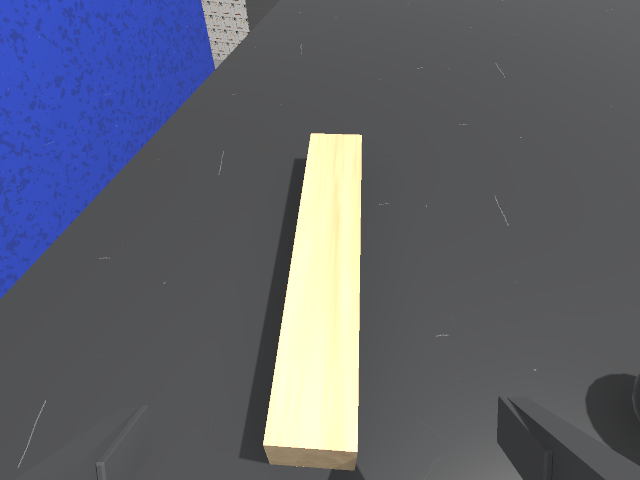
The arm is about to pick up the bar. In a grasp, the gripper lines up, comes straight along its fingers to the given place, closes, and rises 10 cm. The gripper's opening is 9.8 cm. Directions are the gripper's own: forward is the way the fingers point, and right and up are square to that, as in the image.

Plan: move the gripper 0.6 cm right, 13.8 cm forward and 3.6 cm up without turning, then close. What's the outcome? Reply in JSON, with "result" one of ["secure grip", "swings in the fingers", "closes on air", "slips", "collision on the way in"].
{"result": "secure grip"}
